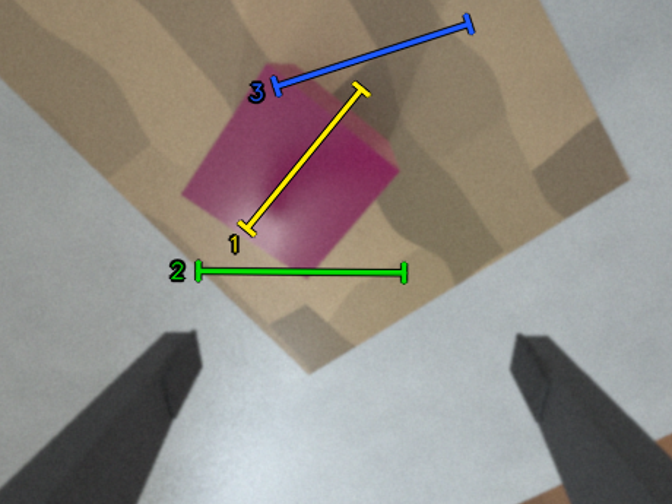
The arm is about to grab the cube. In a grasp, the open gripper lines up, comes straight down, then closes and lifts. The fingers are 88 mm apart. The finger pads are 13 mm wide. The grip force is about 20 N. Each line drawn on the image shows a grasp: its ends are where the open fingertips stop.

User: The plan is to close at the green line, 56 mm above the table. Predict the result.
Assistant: It slips out as the fingers close.
